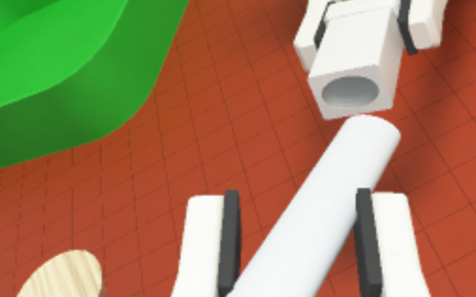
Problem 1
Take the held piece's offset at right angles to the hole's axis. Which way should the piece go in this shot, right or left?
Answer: It should go left.
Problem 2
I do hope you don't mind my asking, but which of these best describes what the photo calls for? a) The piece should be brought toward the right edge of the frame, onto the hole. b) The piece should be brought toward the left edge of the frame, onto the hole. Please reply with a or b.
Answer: b
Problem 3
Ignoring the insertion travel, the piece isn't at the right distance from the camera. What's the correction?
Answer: Move it farther from the camera.
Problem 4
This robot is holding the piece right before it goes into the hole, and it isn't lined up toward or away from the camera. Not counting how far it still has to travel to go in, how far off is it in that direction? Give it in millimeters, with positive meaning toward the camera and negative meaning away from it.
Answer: +4.2 mm
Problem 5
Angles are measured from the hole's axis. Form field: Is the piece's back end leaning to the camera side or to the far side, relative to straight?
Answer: The back end leans 3° to the camera side.
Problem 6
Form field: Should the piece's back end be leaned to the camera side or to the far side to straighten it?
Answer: The back end should be leaned 3° to the far side.
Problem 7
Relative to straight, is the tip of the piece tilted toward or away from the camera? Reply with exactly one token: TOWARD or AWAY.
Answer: AWAY
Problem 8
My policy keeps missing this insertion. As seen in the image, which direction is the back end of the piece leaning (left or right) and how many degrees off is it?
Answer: Left, 11 degrees
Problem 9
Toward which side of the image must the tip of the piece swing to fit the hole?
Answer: Left
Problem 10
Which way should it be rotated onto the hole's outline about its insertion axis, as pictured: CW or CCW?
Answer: CCW
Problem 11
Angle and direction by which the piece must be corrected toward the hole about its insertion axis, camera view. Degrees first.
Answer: 20° counterclockwise
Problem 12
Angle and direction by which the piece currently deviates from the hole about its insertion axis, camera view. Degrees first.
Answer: 20° clockwise
